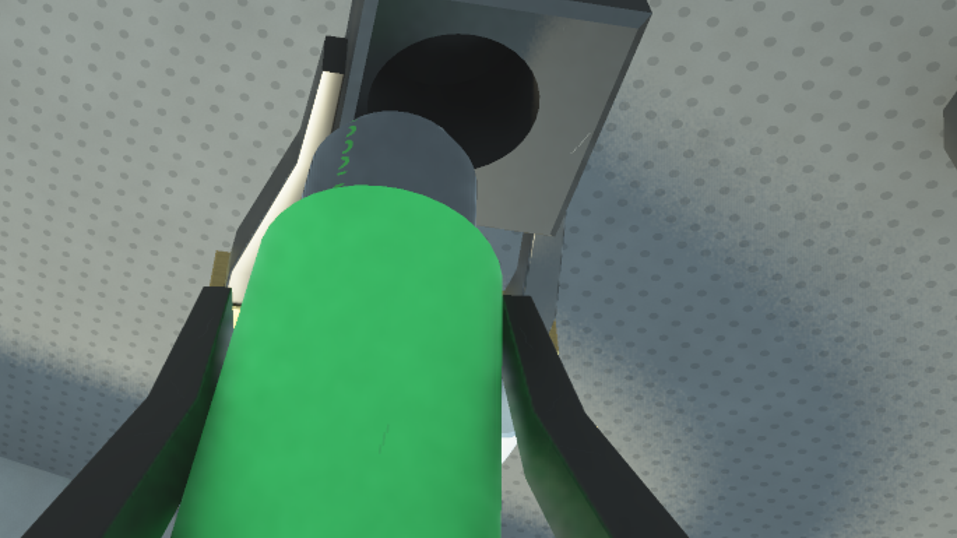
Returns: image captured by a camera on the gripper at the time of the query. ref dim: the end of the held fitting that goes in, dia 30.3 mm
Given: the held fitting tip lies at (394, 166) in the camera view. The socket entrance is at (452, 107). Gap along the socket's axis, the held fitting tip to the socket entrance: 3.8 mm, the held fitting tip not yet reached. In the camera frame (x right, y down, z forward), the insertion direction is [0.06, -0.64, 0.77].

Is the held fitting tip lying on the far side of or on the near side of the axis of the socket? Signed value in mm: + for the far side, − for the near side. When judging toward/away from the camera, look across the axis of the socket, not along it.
+9.9

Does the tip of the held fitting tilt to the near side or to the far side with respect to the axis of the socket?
Far side

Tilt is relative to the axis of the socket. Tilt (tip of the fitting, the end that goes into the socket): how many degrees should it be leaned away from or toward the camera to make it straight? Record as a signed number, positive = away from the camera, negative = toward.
-2°

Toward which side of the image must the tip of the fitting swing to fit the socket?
Left

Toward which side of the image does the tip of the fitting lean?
Right

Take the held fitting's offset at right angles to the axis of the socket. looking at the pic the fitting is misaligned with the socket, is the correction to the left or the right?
to the right

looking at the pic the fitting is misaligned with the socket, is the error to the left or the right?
to the left

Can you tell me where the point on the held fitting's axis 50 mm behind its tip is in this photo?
(360, 385)

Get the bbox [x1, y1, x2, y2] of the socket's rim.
[367, 34, 539, 172]

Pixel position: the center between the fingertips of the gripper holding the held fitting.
(364, 321)

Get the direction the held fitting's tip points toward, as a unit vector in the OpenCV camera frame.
[0.17, -0.62, 0.77]

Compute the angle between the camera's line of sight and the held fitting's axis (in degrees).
39°

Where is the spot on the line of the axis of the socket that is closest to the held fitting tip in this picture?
(453, 120)

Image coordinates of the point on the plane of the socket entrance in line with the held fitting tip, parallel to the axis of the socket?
(394, 153)
